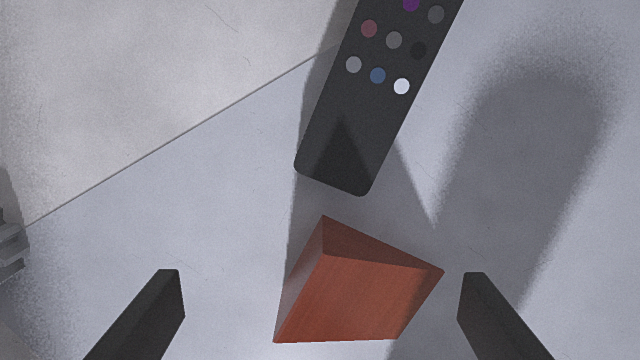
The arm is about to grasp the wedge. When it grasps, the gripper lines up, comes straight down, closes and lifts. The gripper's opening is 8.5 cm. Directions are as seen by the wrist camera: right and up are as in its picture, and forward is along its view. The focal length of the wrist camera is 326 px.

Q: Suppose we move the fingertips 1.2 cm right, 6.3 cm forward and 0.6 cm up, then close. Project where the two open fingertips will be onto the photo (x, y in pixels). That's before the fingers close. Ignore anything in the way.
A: (259, 237) and (428, 239)

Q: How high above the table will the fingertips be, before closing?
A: 2.5 cm

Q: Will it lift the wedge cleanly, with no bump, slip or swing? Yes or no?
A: No
